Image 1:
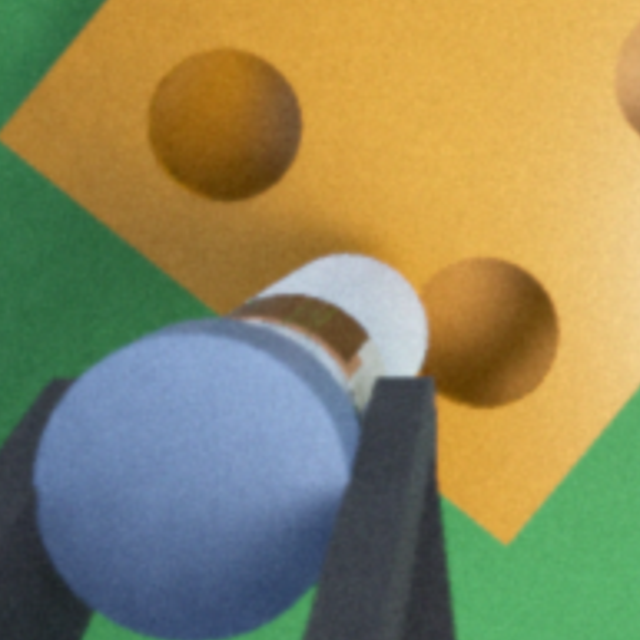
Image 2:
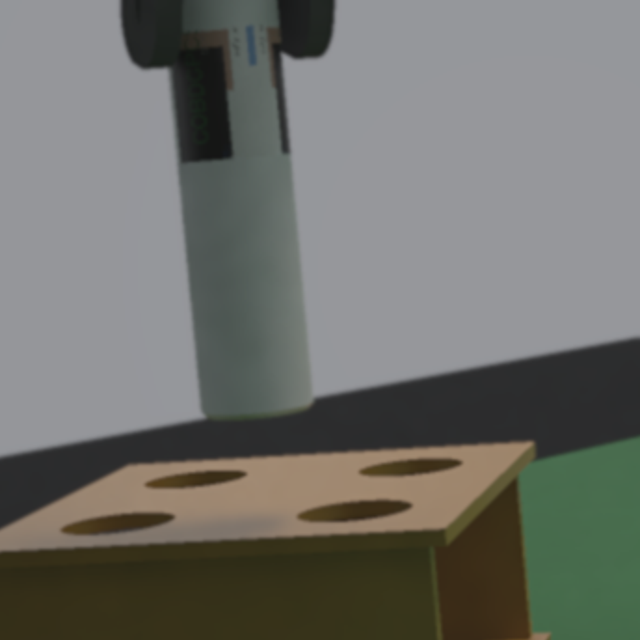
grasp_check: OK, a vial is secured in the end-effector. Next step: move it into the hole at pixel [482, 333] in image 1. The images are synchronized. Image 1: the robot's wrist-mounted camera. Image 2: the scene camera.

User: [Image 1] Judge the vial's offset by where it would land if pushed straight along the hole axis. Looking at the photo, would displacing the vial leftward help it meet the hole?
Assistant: No
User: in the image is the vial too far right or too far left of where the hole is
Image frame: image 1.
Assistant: too far left
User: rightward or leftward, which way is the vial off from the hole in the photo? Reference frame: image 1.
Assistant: leftward
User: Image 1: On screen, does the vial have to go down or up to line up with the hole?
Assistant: Down
